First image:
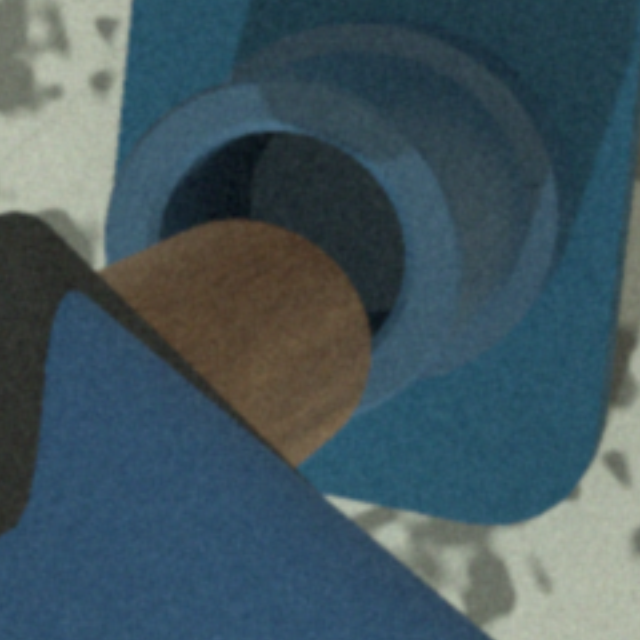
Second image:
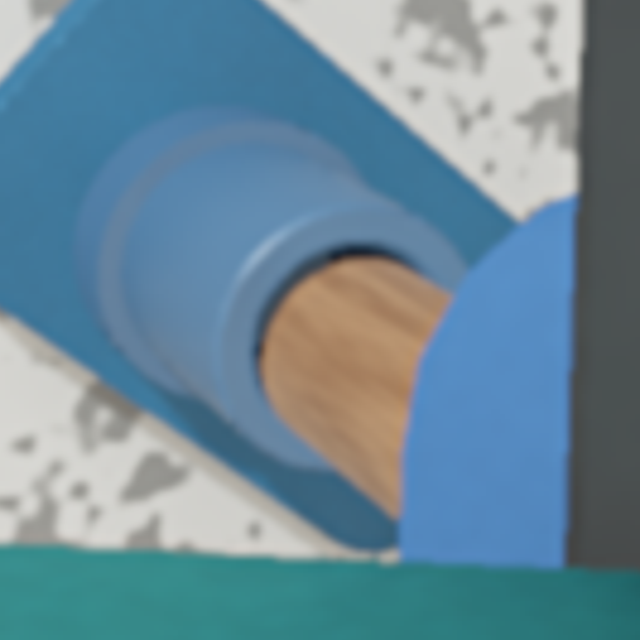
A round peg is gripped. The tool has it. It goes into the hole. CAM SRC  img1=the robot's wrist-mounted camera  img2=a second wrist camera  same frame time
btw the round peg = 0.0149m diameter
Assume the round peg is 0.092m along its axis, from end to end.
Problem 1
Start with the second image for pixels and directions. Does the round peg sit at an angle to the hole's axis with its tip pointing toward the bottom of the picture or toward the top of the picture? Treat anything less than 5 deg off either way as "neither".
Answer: neither
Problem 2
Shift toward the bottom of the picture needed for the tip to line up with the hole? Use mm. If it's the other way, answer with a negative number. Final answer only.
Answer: 2
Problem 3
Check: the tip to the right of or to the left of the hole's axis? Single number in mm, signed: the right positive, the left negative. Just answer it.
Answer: -3
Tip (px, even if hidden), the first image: [249, 338]
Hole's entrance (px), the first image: [277, 251]
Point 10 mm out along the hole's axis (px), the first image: [240, 271]
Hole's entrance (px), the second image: [352, 339]
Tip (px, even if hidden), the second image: [350, 349]
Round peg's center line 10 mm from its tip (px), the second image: [400, 384]
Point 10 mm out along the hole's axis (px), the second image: [398, 372]
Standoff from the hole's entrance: 9 mm
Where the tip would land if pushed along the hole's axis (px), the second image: [310, 319]
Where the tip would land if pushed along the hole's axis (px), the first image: [282, 316]
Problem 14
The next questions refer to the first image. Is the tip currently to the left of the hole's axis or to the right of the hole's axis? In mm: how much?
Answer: 0 mm
